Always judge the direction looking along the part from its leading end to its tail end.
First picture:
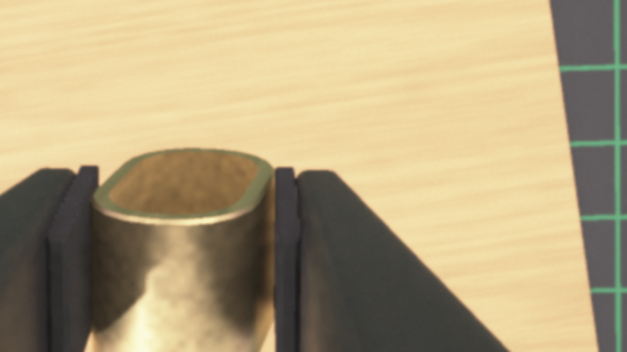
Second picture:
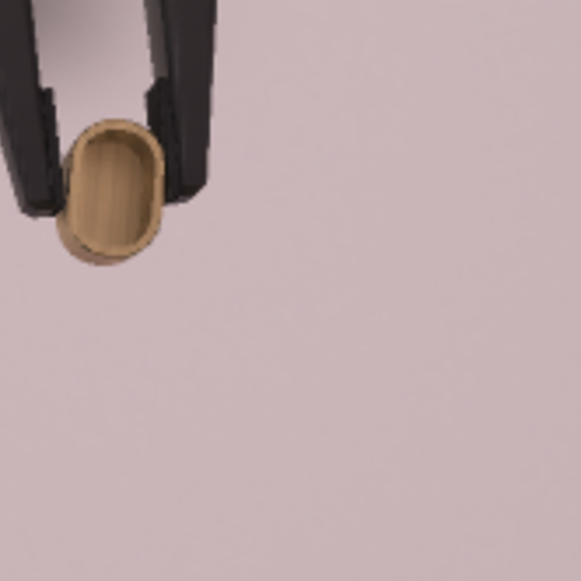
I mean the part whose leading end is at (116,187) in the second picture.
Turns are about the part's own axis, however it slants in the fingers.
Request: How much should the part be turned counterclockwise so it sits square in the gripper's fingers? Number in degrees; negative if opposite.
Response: 11
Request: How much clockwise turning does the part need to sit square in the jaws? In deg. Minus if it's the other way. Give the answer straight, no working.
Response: -11
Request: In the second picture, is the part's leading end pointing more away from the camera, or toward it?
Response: Toward
